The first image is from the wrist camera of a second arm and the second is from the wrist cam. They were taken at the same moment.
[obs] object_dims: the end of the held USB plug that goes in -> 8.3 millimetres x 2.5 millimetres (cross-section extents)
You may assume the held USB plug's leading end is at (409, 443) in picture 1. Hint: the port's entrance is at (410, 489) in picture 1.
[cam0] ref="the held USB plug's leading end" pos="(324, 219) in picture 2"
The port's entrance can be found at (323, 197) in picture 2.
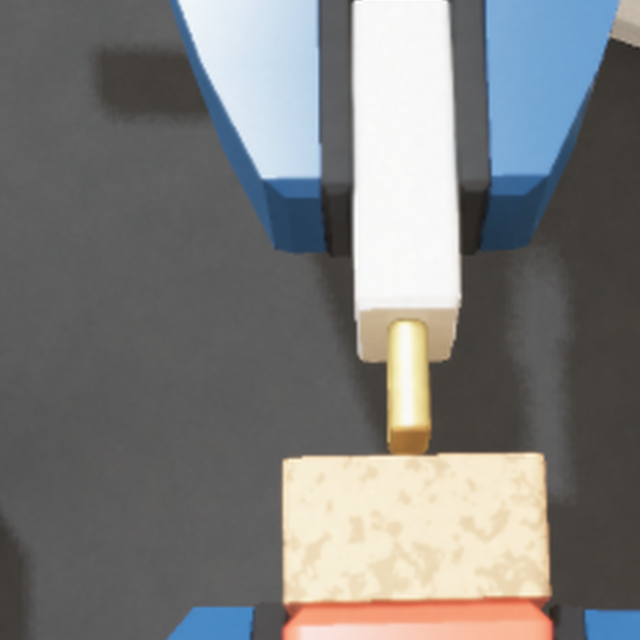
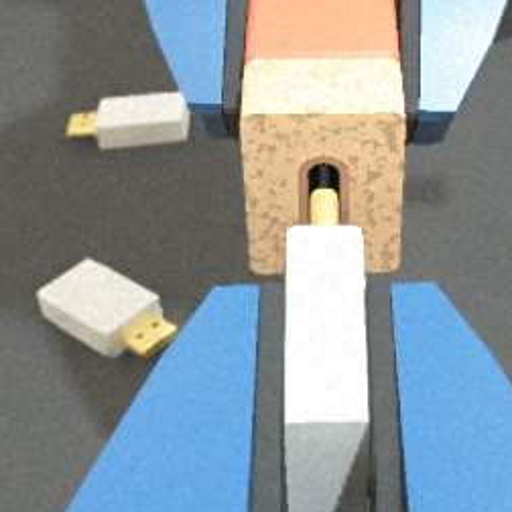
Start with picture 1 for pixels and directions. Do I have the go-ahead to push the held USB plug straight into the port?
Yes. It's lined up and straight, so guide it straight in.
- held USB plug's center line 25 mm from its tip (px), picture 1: (400, 75)
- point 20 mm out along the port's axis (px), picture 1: (402, 188)
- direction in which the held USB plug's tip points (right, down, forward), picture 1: [0.03, 0.98, -0.22]
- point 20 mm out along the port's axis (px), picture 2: (326, 365)
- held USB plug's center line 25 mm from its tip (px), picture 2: (327, 447)
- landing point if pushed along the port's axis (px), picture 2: (323, 197)
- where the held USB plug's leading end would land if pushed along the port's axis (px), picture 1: (410, 489)
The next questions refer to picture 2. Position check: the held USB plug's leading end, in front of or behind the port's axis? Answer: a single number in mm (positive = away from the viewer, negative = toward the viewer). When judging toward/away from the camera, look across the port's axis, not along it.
0.0
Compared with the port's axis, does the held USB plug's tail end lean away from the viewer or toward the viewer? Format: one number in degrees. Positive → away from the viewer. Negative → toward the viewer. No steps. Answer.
0
